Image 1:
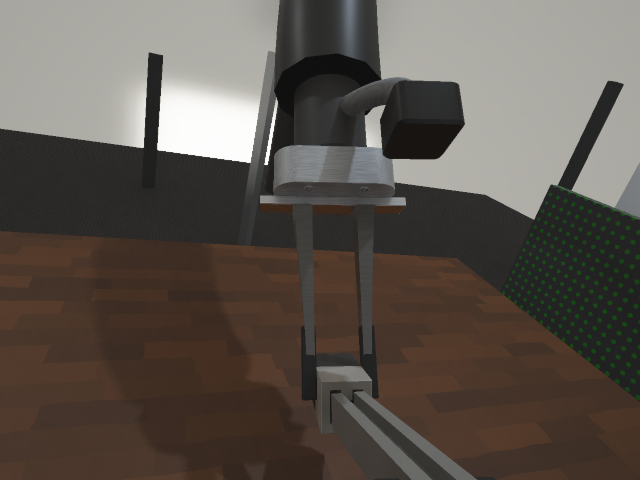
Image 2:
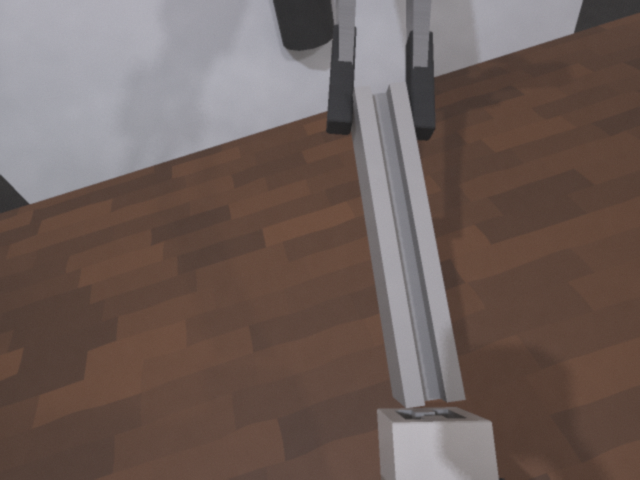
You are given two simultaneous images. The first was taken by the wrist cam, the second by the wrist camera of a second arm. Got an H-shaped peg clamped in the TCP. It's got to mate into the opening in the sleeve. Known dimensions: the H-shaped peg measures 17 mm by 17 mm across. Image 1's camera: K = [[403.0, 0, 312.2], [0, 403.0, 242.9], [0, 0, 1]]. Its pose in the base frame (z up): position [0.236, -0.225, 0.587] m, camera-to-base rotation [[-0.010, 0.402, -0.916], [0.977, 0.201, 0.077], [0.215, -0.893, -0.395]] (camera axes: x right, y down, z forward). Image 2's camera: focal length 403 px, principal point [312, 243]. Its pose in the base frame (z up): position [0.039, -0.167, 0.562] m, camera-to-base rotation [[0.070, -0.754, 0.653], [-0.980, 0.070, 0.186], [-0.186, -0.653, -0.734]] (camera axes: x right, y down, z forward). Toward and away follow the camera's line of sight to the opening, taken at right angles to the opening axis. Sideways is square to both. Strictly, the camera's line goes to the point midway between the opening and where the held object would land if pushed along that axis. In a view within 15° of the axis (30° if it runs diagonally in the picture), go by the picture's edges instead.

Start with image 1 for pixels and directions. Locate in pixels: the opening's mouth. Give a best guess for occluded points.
[346, 407]

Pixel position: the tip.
[348, 410]

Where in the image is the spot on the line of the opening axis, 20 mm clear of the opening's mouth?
[354, 422]

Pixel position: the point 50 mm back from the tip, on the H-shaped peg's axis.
[385, 448]

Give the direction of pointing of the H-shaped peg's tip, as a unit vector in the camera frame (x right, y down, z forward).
[-0.19, 0.11, 0.98]

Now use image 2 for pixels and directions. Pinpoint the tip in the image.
[426, 398]

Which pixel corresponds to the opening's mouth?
[428, 414]

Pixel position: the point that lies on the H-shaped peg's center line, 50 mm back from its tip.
[399, 236]

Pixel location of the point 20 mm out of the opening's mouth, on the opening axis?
[422, 344]

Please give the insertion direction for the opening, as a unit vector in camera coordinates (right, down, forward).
[0.02, 0.97, -0.25]

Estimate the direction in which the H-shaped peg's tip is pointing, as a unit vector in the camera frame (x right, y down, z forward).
[0.13, 0.97, -0.18]

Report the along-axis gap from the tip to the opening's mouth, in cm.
0.44 cm

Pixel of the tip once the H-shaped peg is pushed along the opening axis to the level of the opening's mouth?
[428, 414]

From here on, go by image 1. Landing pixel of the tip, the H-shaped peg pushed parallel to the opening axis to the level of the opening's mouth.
[346, 406]

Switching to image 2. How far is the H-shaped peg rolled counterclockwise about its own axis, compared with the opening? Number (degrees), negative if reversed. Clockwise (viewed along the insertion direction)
1

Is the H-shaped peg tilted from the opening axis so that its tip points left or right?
Right

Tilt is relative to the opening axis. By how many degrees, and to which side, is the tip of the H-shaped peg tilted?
5° to the right

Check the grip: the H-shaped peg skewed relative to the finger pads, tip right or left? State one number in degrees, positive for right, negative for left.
11

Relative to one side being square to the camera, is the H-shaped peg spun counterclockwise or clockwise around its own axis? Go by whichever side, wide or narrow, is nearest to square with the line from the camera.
Counterclockwise

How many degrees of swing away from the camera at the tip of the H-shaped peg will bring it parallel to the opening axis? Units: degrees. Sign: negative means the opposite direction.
-5

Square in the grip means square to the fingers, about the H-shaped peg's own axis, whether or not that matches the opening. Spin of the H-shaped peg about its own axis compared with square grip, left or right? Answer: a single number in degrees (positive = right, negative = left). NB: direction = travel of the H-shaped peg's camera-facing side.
1

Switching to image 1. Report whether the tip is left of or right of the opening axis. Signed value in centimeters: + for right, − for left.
0.00
